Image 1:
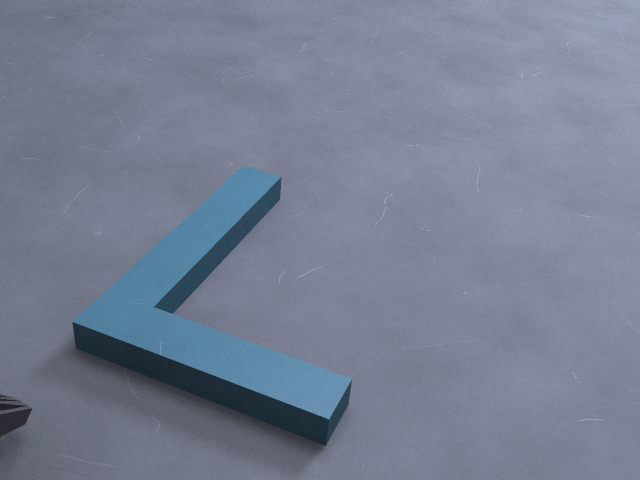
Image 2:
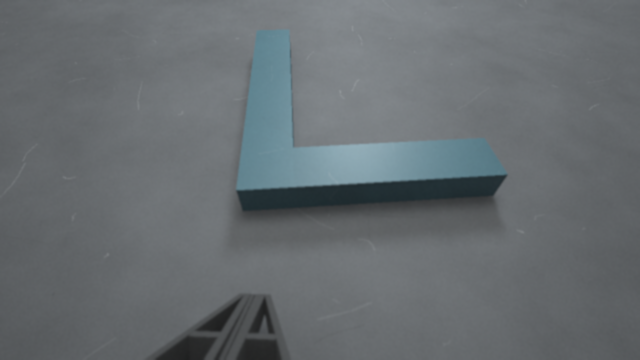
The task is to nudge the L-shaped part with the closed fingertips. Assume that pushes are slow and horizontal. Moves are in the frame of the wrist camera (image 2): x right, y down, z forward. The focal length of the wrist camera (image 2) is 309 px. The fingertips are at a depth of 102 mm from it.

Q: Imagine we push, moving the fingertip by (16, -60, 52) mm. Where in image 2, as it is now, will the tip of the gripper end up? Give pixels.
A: (310, 140)

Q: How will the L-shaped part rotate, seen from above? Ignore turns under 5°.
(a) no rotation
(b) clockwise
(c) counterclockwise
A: a
